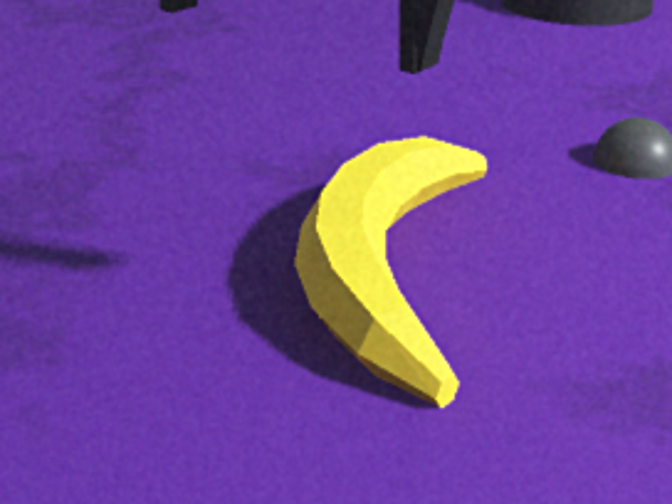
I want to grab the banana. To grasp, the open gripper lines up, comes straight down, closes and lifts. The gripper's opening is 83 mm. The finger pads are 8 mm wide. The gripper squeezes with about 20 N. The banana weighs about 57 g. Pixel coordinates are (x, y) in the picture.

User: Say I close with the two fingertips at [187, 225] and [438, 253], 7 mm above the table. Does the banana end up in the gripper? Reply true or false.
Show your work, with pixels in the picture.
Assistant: Way in: clear.
The fingers overlap it by 16 mm from their tips.
Width at the pads: 27 mm
Once gripped, the pads press on it head-on.
Weight: about 57 g
Center of mass: [373, 232], 10 mm horizontally from the middle of where it's gripped
The pads can hold that.
Answer: true
